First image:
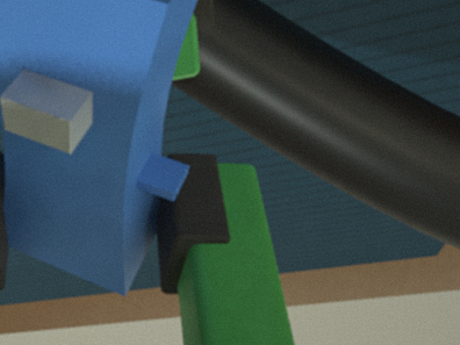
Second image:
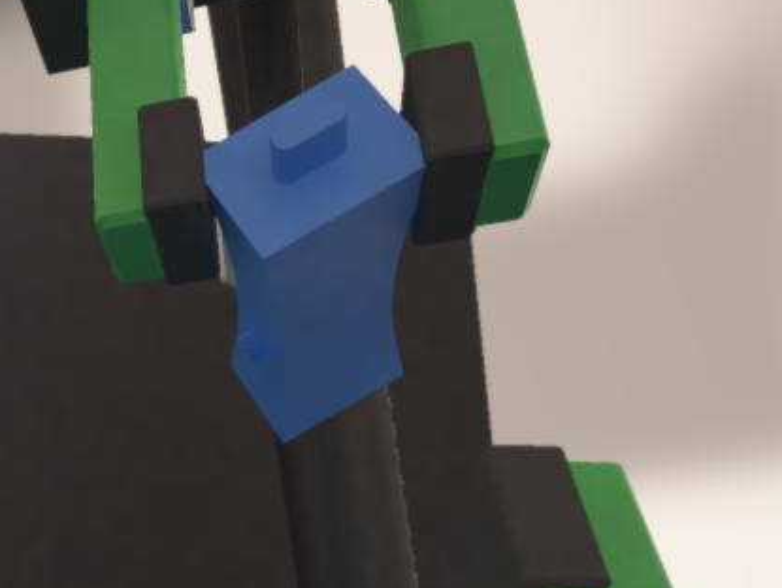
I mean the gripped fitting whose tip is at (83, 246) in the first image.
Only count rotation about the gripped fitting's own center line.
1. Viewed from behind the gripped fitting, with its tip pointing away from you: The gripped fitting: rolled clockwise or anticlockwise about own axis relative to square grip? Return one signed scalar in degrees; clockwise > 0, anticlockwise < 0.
25
